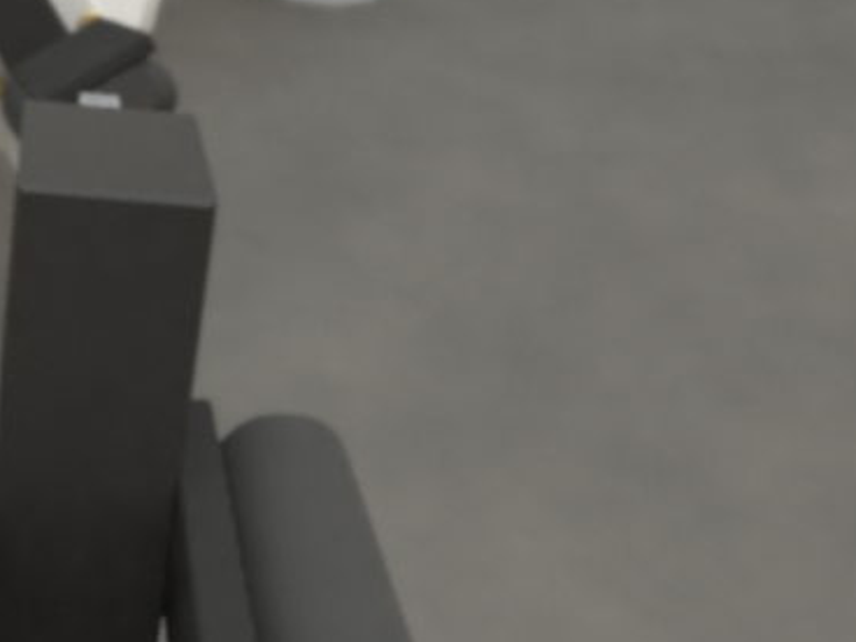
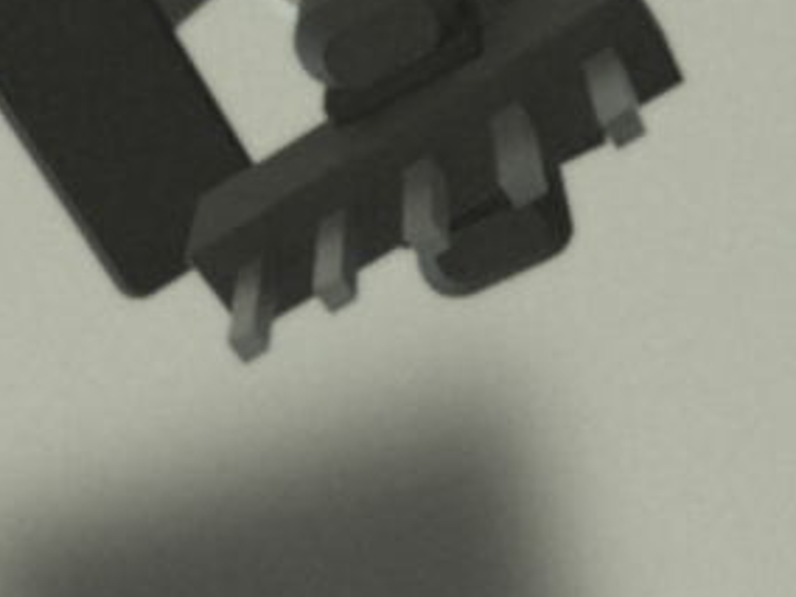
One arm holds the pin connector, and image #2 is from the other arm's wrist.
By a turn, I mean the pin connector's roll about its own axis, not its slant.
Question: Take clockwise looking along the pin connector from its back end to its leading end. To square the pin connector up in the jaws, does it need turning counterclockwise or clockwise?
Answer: counterclockwise
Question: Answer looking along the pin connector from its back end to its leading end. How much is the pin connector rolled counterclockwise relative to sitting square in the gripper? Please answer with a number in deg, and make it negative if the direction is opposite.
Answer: -5
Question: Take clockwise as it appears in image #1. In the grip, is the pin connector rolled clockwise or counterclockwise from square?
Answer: clockwise
